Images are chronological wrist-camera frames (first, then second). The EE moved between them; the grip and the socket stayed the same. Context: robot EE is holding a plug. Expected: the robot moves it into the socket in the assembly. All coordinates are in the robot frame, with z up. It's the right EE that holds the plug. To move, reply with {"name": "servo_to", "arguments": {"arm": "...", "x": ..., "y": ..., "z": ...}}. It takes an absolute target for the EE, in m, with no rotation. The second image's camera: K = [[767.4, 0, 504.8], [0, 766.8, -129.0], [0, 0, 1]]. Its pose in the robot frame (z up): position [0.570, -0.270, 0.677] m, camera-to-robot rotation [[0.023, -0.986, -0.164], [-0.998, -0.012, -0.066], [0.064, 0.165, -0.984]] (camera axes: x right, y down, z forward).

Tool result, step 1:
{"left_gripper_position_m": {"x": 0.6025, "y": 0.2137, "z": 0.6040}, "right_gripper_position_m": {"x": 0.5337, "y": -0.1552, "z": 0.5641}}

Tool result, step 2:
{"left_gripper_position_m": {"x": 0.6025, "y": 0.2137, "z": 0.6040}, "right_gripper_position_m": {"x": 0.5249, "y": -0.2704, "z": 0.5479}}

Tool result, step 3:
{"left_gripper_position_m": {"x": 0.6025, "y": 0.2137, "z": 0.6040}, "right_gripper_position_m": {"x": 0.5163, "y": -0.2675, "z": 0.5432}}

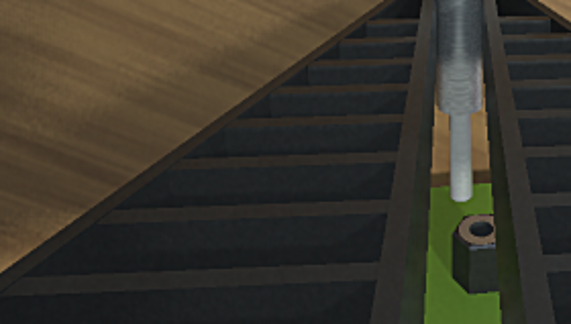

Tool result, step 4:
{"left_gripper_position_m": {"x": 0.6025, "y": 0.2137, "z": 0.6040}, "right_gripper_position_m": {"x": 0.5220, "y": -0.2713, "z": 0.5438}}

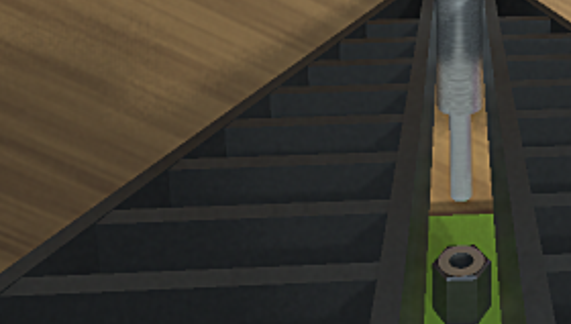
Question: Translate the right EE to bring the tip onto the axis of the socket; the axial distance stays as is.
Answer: {"name": "servo_to", "arguments": {"arm": "right", "x": 0.5220, "y": -0.2712, "z": 0.5437}}
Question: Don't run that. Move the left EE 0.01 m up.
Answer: {"name": "servo_to", "arguments": {"arm": "left", "x": 0.6025, "y": 0.2137, "z": 0.6140}}
